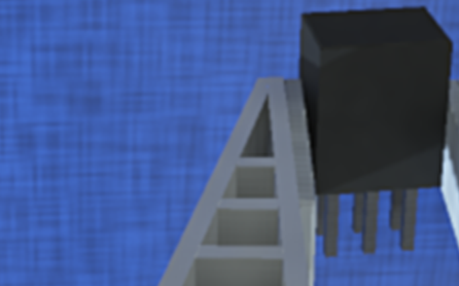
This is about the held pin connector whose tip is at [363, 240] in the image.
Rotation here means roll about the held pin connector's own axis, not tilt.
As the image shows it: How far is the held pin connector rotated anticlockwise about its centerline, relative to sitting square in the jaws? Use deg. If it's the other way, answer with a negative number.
+9
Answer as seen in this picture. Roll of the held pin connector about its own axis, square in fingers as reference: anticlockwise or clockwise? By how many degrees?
Anticlockwise, 9°
